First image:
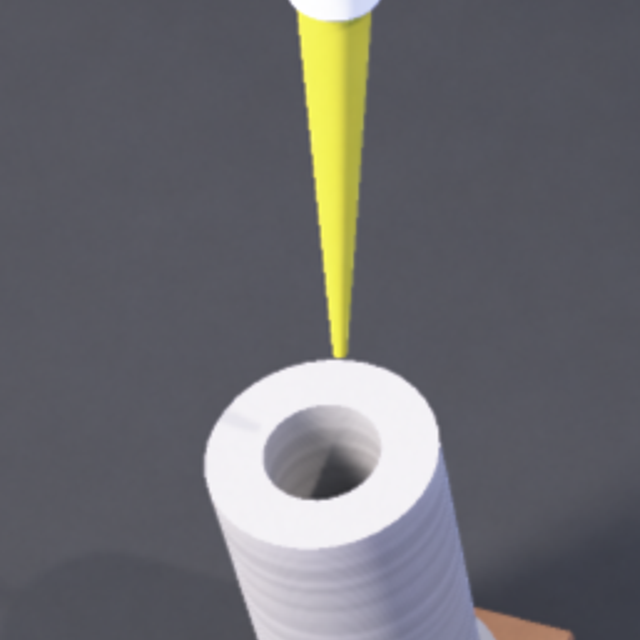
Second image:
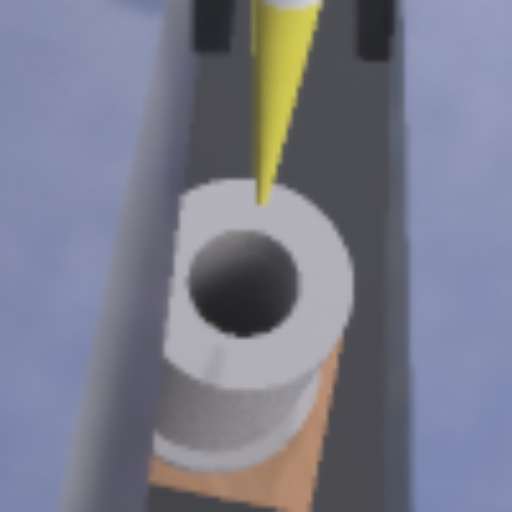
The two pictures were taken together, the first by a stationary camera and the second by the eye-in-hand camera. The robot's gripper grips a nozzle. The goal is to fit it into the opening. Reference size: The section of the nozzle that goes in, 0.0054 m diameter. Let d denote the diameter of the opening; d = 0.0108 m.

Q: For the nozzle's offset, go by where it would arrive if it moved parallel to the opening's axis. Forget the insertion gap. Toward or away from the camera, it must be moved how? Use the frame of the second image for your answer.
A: Toward the camera
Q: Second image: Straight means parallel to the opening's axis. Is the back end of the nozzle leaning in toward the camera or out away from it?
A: away
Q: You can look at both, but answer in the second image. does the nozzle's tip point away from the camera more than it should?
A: no
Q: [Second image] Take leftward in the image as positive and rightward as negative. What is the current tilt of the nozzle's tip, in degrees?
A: -5°
